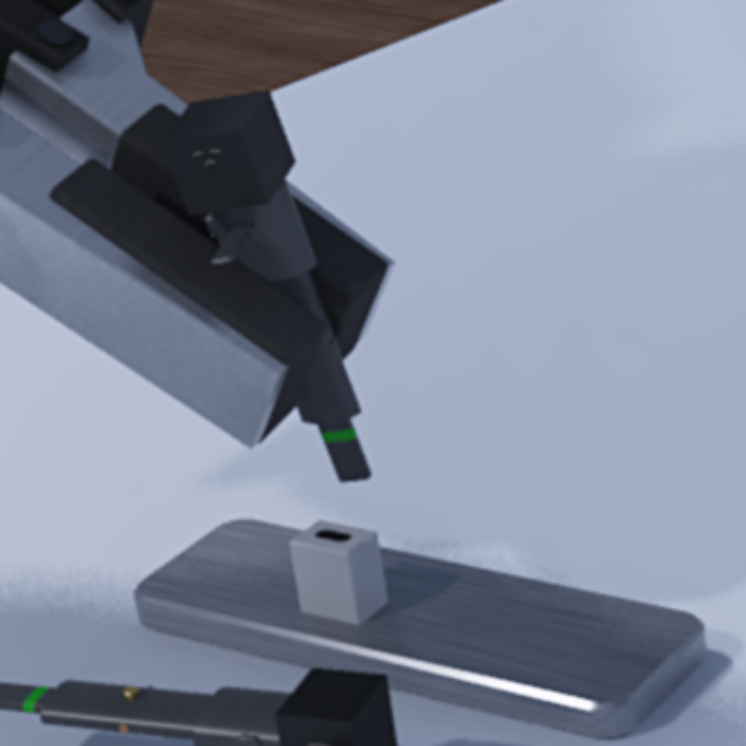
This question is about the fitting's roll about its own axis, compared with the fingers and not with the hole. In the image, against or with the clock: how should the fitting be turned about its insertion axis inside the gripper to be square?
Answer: with the clock
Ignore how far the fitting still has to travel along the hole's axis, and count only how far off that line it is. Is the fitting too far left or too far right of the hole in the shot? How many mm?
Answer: Right, 4 mm
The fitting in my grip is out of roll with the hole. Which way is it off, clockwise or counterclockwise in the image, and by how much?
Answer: Counterclockwise, by 17°.
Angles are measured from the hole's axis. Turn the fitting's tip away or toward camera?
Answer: toward
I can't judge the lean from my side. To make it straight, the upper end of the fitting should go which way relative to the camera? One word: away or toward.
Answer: away
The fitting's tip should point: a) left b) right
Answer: a
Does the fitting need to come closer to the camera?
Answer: No.
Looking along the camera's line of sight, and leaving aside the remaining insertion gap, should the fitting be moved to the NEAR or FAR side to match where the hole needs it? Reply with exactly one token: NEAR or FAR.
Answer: FAR
